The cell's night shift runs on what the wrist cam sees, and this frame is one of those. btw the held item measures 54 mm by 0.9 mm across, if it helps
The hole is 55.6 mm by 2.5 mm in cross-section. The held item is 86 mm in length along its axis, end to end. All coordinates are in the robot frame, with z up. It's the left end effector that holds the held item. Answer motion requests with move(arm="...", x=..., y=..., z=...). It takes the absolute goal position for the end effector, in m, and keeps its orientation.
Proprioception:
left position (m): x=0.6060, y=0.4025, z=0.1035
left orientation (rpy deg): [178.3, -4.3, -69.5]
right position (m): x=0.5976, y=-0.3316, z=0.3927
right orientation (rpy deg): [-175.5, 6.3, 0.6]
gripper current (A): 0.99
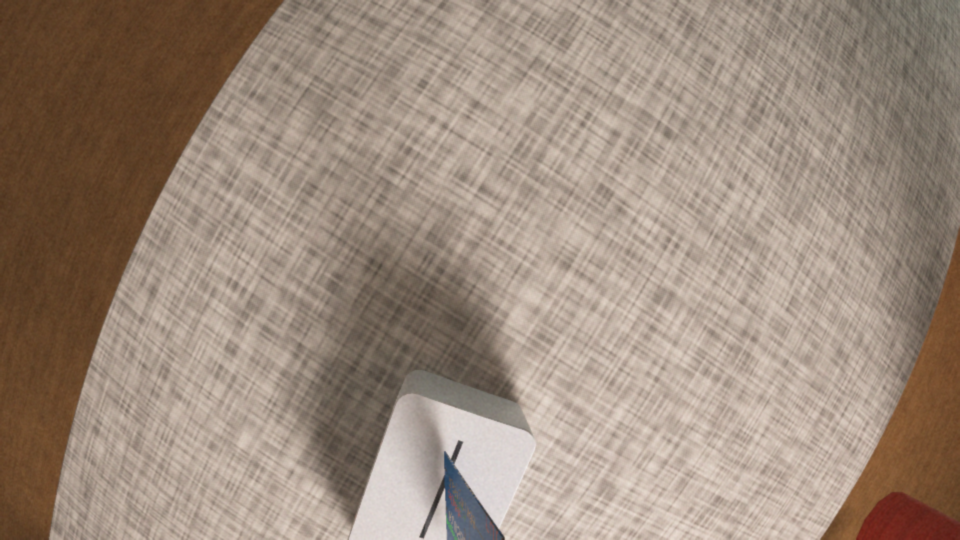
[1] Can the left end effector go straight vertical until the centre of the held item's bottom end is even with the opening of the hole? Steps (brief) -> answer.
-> Now at x=0.6060, y=0.4025, z=0.1035
Move by x=0.0000, y=0.0000, z=-0.0036
x: 0.6060 + 0.0000 = 0.6060
y: 0.4025 + 0.0000 = 0.4025
z: 0.1035 - 0.0036 = 0.0999
Answer: move(arm="left", x=0.6060, y=0.4025, z=0.0999)
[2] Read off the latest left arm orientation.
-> [178.3, -4.3, -69.5]
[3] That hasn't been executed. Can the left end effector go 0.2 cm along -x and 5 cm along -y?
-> move(arm="left", x=0.6040, y=0.3525, z=0.1035)
